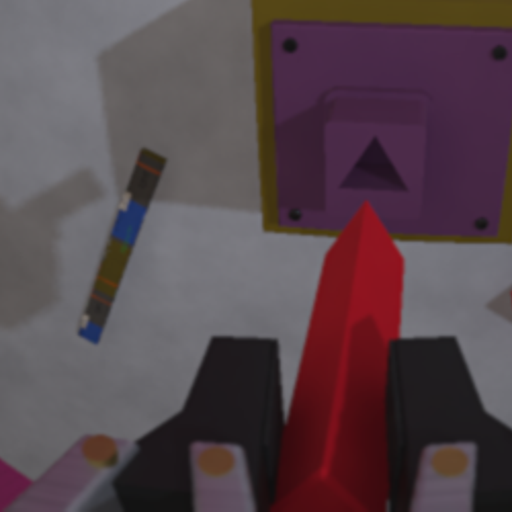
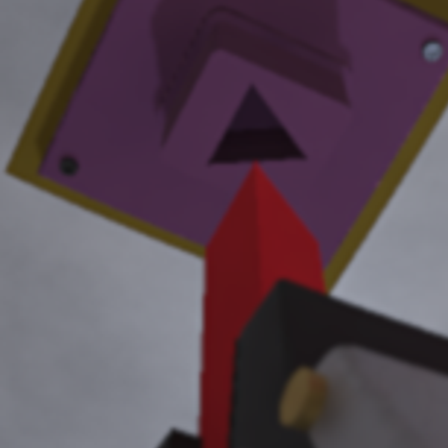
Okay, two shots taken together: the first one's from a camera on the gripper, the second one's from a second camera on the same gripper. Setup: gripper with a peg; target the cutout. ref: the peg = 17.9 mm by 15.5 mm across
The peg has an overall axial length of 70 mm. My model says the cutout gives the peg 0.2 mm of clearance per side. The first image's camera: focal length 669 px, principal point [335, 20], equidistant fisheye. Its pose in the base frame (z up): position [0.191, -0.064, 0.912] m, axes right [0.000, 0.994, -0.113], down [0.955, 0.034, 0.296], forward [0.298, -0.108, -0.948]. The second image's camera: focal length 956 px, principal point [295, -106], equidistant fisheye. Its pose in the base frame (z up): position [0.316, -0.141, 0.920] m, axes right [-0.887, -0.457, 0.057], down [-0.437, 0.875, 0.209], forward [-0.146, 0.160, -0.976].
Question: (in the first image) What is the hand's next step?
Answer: It's lined up and straight, so slide it straight in.
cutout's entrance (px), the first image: [374, 172]
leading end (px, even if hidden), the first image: [365, 235]
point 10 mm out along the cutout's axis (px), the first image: [371, 192]
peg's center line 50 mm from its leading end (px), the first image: [339, 408]
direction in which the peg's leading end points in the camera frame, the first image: [0.12, -0.29, 0.95]
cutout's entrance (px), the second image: [255, 136]
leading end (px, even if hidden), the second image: [259, 215]
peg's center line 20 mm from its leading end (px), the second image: [263, 288]
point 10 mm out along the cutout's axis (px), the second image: [256, 161]
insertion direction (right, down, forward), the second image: [-0.06, -0.21, 0.98]
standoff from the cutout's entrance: 28.4 mm
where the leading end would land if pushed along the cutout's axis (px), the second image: [255, 135]
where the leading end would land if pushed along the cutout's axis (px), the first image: [373, 172]
